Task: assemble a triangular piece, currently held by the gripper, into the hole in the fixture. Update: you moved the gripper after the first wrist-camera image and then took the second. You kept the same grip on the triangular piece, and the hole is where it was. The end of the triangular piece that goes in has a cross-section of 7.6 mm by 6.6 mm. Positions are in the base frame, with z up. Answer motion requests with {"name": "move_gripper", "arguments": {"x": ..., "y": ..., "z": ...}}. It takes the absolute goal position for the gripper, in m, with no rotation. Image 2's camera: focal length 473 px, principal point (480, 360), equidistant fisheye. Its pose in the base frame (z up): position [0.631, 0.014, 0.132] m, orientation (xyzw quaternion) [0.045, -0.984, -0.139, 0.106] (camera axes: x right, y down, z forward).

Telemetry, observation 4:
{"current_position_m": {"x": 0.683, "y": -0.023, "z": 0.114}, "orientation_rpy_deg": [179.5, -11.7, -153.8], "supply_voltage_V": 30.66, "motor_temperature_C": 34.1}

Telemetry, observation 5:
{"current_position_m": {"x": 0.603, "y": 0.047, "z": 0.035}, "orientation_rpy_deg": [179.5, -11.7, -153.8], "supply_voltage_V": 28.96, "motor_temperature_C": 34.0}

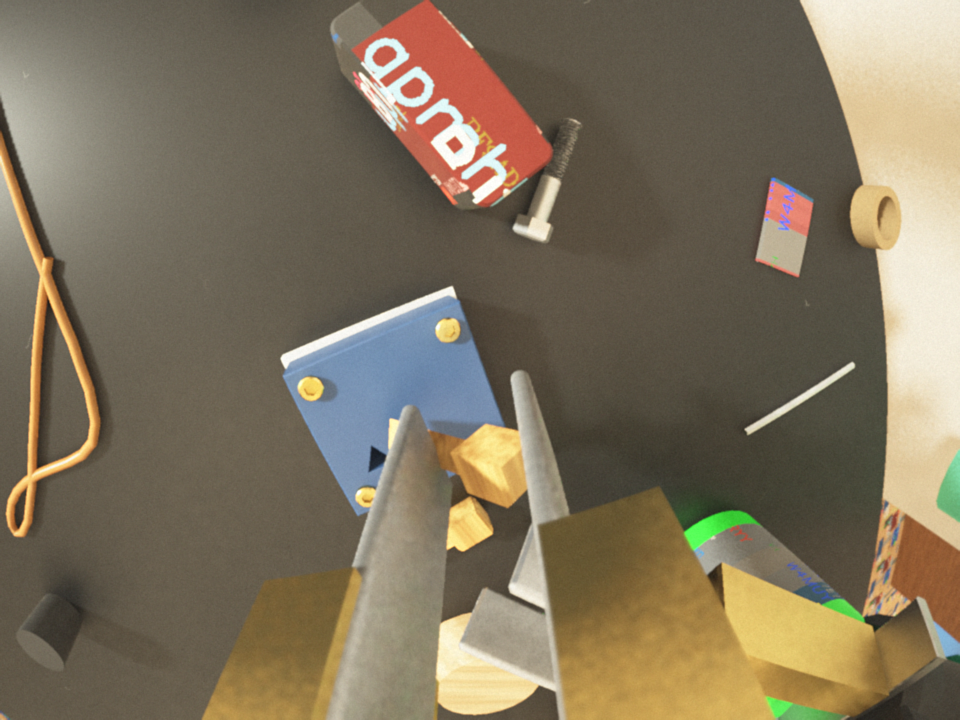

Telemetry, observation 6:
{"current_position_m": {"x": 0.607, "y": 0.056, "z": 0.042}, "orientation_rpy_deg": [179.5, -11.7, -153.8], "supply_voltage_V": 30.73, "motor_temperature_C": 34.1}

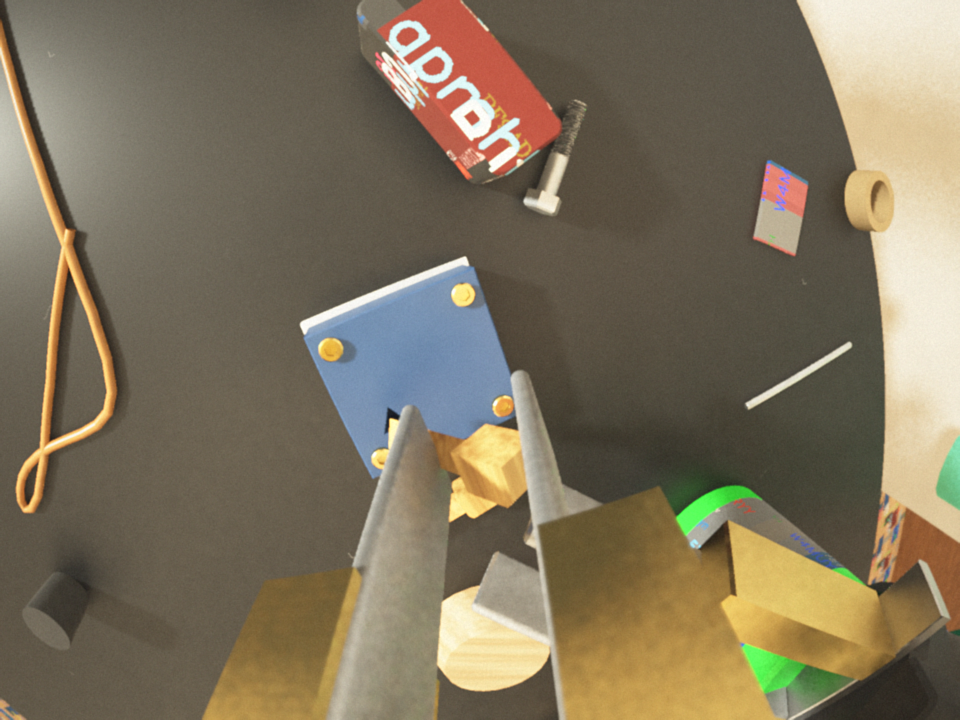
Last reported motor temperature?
34.1 C
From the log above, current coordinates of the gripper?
{"x": 0.607, "y": 0.056, "z": 0.042}
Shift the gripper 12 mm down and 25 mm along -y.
{"name": "move_gripper", "arguments": {"x": 0.607, "y": 0.031, "z": 0.030}}
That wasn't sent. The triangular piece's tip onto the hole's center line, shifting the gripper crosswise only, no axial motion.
{"name": "move_gripper", "arguments": {"x": 0.606, "y": 0.058, "z": 0.042}}
